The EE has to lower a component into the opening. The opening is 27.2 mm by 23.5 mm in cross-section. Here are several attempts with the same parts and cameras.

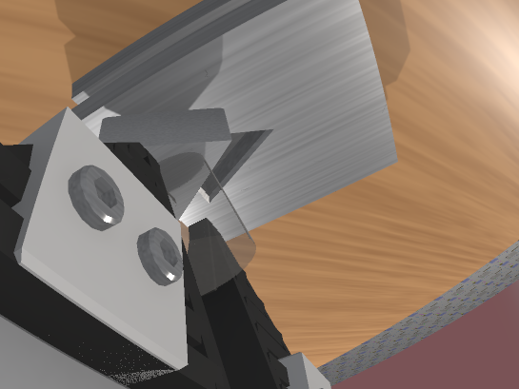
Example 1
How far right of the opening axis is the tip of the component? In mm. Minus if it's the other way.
-9
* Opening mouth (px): (212, 160)
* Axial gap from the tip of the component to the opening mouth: 4 mm

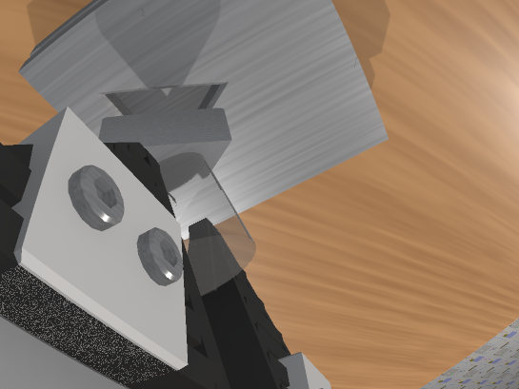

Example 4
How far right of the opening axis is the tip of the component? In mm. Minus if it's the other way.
0
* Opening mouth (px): (165, 119)
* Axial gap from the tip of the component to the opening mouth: 9 mm
